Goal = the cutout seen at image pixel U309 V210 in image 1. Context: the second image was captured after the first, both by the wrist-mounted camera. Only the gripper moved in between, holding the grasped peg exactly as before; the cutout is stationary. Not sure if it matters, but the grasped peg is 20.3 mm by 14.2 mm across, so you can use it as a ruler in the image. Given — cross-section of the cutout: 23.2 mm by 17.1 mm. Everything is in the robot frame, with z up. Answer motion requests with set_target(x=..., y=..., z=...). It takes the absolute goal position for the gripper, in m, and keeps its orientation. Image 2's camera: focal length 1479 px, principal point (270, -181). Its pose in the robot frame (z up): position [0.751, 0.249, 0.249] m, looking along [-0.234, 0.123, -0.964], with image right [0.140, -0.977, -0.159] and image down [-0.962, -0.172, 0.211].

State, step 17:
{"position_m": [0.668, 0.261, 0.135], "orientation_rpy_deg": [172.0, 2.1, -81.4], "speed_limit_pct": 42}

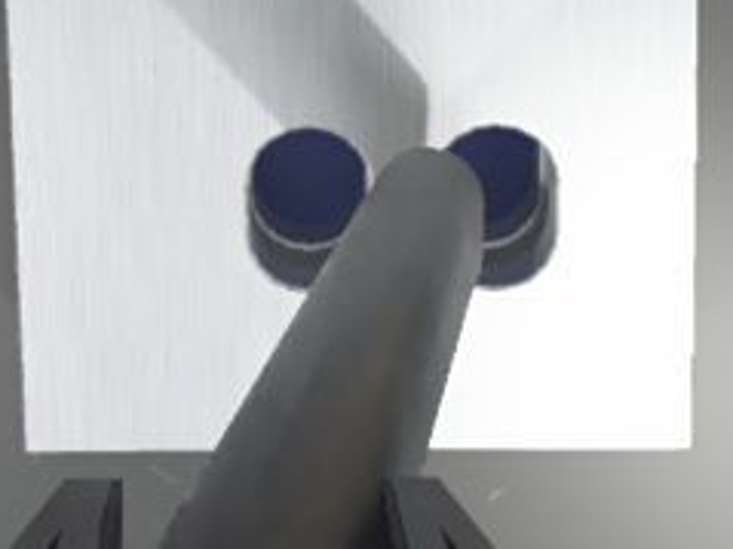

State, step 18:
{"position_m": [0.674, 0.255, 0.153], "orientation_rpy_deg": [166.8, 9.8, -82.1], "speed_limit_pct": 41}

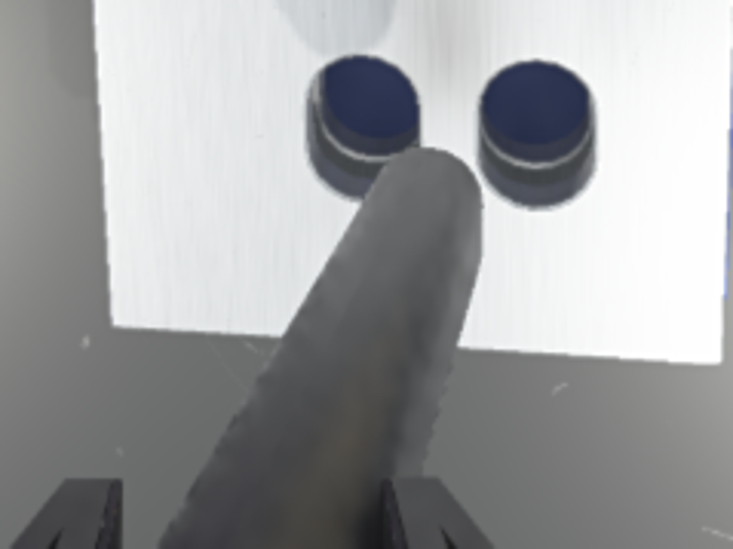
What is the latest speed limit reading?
41%
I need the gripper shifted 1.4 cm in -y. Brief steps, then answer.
Now at [0.674, 0.255, 0.153]
Move by [0.000, -0.014, 0.000]
x: 0.674 + 0.000 = 0.674
y: 0.255 - 0.014 = 0.241
z: 0.153 + 0.000 = 0.153
Answer: set_target(x=0.674, y=0.241, z=0.153)
